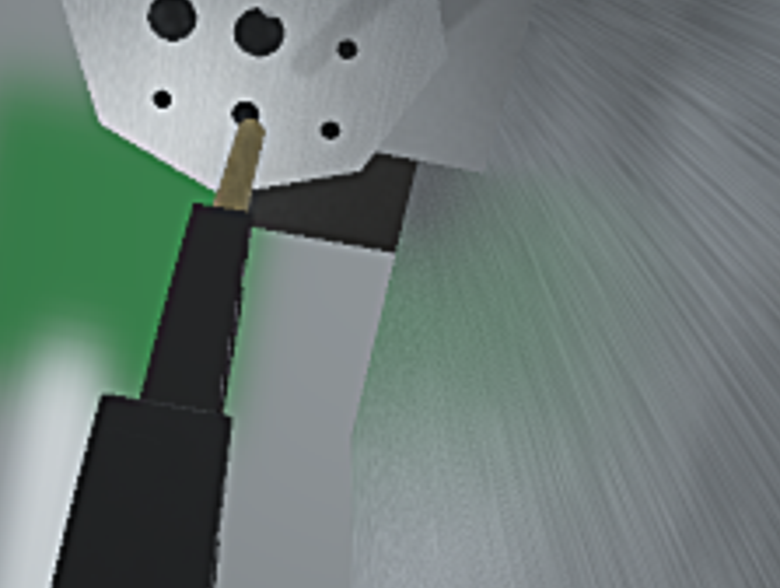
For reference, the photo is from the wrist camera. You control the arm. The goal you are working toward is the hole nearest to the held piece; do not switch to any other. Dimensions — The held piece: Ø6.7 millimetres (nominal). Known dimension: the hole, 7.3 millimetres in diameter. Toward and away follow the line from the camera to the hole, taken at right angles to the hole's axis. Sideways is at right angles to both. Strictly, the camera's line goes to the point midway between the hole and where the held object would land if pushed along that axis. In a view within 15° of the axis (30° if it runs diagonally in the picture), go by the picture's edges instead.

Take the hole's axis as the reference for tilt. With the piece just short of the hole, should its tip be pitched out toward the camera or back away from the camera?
Out toward the camera

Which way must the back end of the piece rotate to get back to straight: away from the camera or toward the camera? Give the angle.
Away from the camera, 3°

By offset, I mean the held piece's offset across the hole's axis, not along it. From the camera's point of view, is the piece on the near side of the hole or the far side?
The near side.

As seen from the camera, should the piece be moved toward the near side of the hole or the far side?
far

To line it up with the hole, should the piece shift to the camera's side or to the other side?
the other side

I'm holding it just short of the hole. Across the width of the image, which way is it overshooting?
To the right.

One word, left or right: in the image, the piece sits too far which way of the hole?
right

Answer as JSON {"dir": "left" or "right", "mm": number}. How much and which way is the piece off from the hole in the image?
{"dir": "right", "mm": 2.9}
